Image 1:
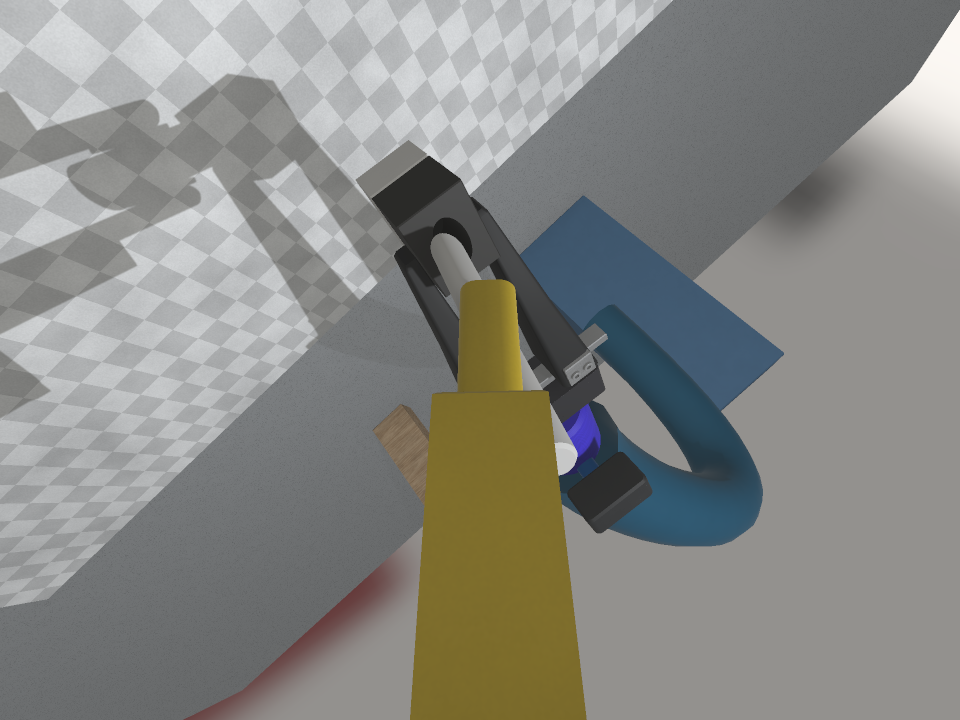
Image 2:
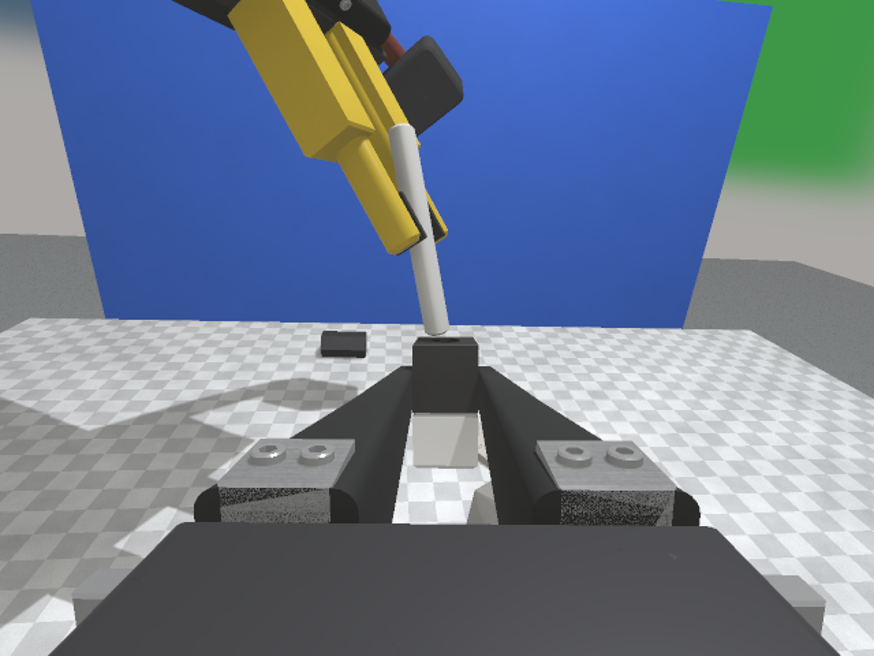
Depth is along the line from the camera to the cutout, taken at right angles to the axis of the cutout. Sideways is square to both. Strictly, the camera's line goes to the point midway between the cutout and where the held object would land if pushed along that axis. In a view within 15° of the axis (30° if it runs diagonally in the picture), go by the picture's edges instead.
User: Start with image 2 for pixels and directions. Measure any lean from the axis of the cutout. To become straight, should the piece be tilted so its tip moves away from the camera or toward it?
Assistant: It should be tilted so its tip moves toward the camera.
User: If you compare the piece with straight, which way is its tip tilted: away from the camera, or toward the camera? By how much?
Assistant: Away from the camera, 6 degrees
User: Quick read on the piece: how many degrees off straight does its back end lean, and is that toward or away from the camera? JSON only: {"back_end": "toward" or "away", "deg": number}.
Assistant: {"back_end": "toward", "deg": 6}
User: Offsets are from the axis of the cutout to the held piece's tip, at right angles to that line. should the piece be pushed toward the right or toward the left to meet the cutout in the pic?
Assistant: toward the right
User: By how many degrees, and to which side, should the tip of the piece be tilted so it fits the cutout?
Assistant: 10° to the left
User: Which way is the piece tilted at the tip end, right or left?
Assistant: Right
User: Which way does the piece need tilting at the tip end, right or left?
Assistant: Left
